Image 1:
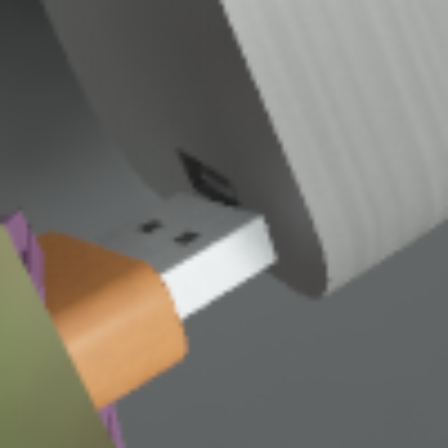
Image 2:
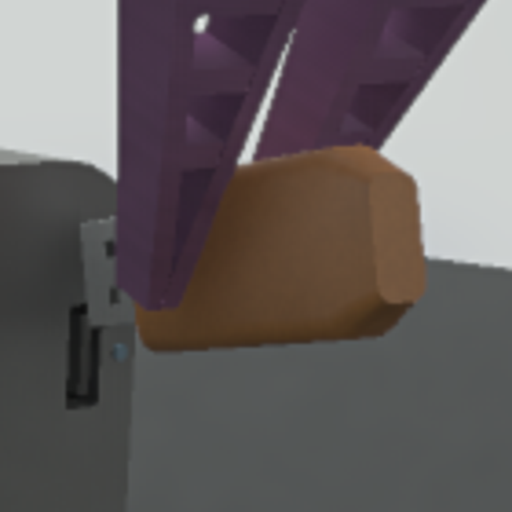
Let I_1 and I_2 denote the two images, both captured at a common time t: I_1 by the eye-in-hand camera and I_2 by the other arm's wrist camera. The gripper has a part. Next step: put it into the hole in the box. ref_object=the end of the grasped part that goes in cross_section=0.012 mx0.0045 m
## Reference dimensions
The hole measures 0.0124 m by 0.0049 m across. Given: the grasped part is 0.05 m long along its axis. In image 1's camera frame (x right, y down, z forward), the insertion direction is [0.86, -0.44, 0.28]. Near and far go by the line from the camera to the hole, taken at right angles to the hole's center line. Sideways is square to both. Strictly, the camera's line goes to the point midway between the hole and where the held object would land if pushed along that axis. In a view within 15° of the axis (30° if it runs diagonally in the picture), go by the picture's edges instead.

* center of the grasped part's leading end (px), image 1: [227, 225]
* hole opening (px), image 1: [210, 184]
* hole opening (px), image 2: [84, 356]
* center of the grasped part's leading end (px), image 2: [99, 274]
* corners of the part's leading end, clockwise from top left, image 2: [78, 223], [111, 220], [121, 324], [88, 328]
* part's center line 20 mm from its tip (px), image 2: [207, 260]
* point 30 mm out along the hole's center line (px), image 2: [271, 405]
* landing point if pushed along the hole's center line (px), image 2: [83, 270]
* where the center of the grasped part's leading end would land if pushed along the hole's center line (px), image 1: [255, 208]
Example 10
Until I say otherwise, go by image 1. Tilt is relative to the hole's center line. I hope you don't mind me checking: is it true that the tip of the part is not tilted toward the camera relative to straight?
Yes
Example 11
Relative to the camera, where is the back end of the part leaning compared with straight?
Toward the camera
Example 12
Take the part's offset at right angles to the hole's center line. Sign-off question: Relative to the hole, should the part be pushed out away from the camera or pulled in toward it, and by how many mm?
Out away from the camera, 9.4 mm
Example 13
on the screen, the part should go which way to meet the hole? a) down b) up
b
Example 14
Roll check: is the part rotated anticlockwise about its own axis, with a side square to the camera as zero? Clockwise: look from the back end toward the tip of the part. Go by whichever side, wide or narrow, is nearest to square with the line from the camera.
no
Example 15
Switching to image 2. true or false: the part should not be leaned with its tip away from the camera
true
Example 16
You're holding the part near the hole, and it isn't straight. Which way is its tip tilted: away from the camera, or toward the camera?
away
